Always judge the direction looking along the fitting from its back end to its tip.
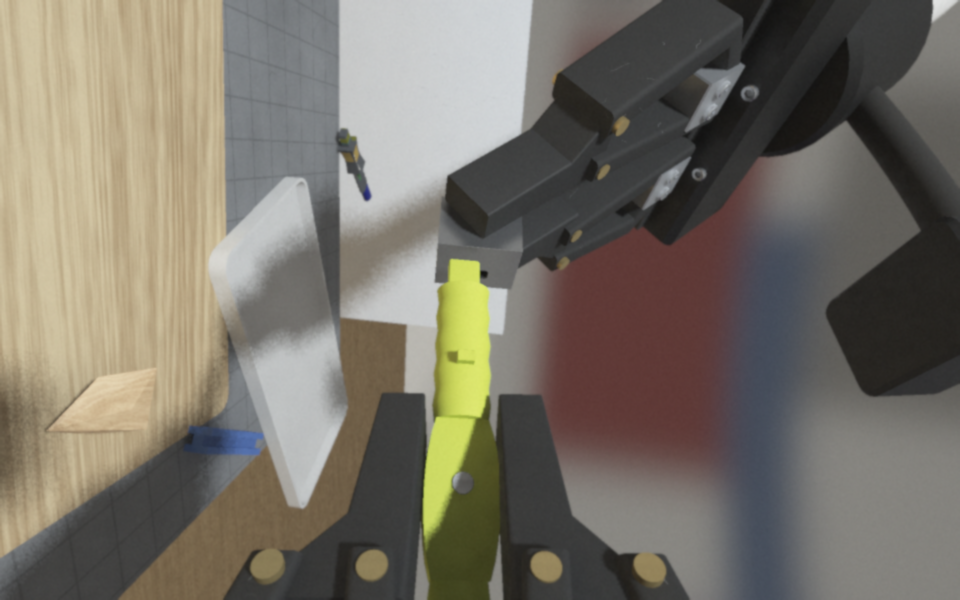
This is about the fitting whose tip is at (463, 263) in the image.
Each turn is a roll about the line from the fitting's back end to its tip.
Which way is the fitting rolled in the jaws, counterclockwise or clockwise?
clockwise
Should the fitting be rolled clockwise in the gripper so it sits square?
no
